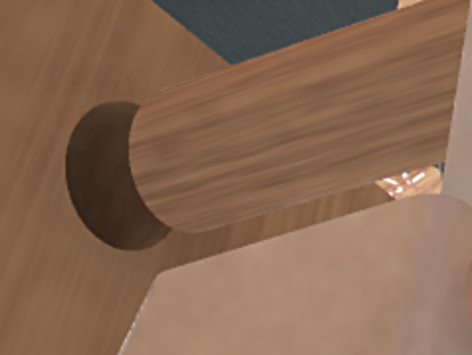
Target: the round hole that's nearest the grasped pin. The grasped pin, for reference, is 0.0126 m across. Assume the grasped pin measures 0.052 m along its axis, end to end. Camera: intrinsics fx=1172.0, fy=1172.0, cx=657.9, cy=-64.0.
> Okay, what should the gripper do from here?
It's lined up and straight, so slide it straight in.
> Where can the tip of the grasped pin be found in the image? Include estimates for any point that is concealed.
[186, 158]
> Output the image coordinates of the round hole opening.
[128, 174]
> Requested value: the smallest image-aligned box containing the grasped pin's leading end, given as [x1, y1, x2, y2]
[128, 87, 238, 232]
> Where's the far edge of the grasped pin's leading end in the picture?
[234, 143]
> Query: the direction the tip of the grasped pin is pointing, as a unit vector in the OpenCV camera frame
[-0.90, 0.30, 0.30]
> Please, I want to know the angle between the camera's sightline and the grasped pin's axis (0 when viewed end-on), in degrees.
48
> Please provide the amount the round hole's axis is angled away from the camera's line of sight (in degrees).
46
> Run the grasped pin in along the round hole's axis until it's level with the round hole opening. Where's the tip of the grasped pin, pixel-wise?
[127, 177]
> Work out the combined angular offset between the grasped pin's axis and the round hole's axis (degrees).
0
